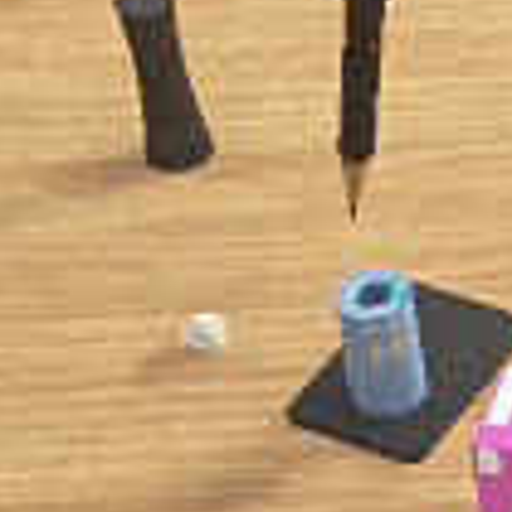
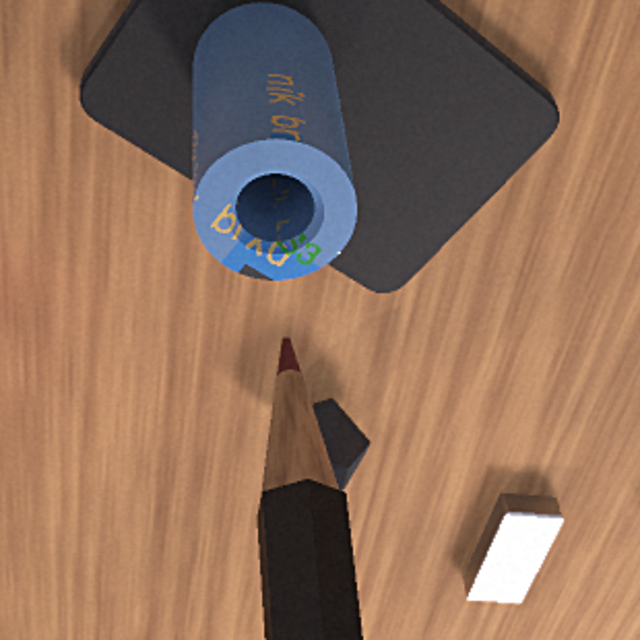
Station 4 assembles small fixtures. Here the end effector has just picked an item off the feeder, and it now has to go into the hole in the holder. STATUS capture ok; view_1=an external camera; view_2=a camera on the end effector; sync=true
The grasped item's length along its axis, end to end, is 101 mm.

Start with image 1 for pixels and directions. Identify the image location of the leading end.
(352, 218)

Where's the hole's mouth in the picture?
(372, 292)

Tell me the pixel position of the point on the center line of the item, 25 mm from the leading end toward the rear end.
(356, 148)

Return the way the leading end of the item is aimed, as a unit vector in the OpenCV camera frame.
[-0.17, 0.78, 0.60]

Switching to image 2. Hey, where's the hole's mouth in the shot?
(275, 213)

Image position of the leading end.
(286, 339)

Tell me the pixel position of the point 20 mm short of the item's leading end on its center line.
(298, 480)

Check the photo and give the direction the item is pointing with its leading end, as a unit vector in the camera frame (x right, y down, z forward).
[-0.11, -0.84, 0.53]

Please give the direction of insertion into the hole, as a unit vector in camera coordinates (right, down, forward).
[-0.11, -0.73, 0.67]

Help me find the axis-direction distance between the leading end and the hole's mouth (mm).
29.2

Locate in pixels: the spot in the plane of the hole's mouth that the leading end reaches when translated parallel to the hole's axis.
(274, 202)

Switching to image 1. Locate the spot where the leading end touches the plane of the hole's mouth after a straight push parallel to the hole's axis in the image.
(366, 294)

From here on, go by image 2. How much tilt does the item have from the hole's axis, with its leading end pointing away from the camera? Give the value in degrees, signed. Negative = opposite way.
-10

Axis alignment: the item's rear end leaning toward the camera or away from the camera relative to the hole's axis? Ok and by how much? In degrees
10° away

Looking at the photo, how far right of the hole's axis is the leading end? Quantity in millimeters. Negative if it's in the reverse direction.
-0.1

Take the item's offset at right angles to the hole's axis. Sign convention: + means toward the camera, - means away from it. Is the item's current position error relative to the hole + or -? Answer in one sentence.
The error is +.

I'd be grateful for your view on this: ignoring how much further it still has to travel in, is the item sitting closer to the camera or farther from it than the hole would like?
closer
